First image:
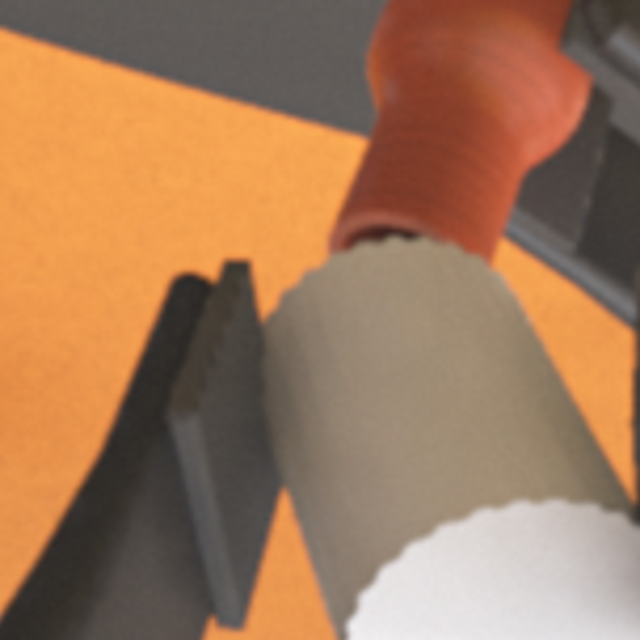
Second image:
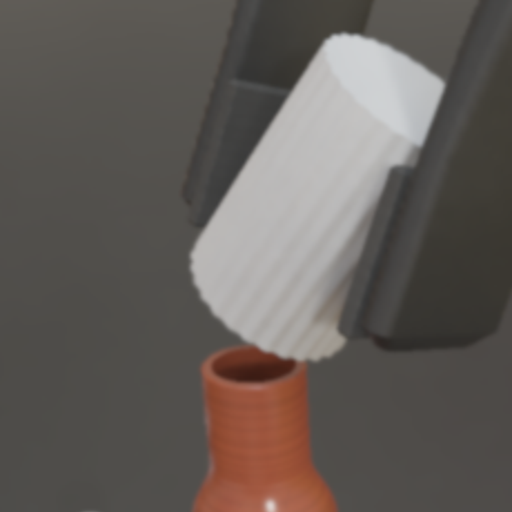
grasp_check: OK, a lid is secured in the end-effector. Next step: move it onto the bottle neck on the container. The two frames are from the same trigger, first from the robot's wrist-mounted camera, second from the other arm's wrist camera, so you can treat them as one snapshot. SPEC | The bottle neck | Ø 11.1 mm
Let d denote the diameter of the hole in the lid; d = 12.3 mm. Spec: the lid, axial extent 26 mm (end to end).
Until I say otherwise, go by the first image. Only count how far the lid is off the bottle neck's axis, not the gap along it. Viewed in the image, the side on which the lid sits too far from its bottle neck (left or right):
Right
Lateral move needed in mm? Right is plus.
-1.2 mm
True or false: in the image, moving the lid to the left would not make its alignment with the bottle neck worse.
True
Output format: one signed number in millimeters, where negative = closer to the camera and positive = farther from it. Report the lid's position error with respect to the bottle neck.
-1.9
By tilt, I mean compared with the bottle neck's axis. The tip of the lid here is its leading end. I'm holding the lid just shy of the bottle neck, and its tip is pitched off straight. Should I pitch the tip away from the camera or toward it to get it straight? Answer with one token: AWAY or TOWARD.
TOWARD
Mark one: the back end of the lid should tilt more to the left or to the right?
left
